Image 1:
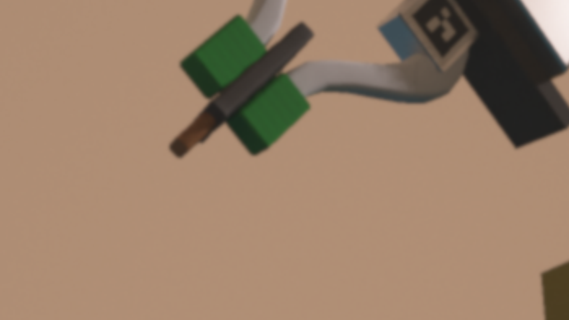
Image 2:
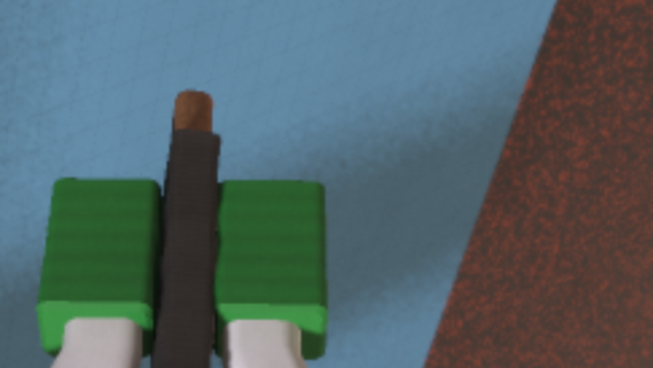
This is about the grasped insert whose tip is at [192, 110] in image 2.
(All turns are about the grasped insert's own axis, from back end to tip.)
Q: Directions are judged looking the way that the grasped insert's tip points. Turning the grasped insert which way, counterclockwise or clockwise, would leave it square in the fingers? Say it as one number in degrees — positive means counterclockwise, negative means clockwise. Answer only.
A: 8
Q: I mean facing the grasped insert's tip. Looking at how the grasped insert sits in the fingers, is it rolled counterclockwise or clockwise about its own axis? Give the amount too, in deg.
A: Counterclockwise, 8 degrees
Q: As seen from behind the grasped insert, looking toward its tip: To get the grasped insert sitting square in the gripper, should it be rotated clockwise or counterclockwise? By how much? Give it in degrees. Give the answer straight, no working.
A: Counterclockwise, 8 degrees
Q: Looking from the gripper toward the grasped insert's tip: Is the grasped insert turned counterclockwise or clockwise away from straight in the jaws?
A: Clockwise
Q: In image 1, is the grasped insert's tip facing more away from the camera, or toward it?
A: Toward
